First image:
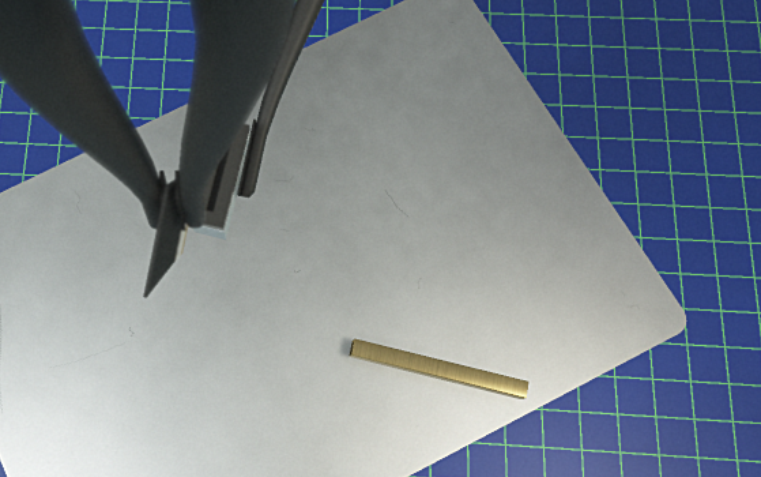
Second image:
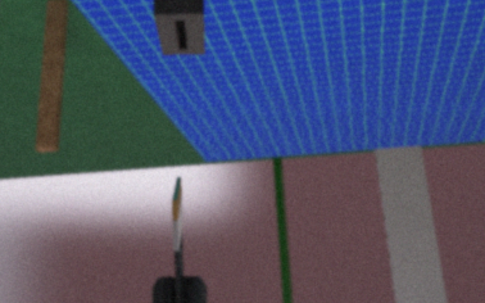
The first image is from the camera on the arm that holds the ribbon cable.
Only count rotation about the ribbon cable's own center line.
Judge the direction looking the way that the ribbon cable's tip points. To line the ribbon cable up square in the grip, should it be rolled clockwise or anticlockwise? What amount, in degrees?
anticlockwise, 14°
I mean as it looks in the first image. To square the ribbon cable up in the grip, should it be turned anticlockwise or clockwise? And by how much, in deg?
anticlockwise, 14°
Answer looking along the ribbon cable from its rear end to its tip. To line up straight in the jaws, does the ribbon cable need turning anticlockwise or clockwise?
anticlockwise
